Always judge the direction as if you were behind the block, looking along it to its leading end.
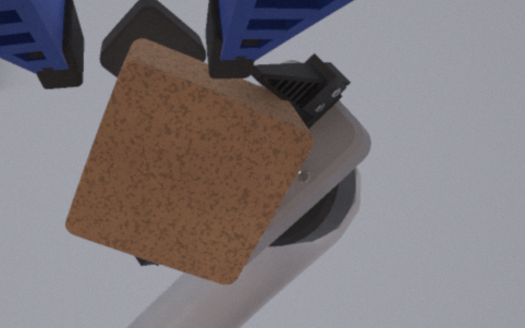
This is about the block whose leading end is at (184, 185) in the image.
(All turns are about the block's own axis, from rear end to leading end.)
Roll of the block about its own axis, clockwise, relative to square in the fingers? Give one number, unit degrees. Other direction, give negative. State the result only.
19
